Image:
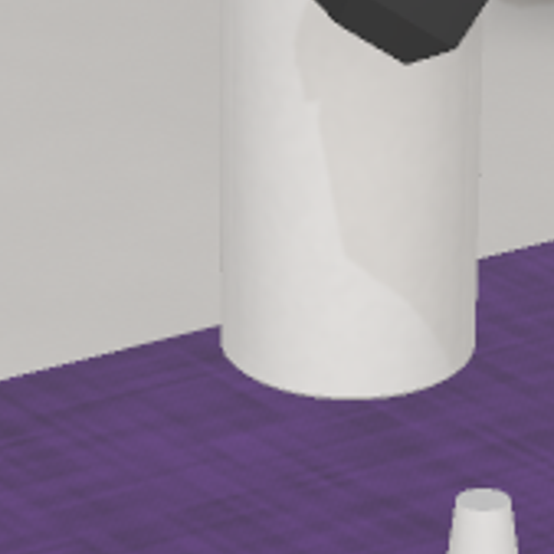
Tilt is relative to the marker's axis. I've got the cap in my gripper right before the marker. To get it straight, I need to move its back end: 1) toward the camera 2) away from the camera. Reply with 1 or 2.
2
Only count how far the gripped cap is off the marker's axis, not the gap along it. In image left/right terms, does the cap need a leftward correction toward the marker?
No
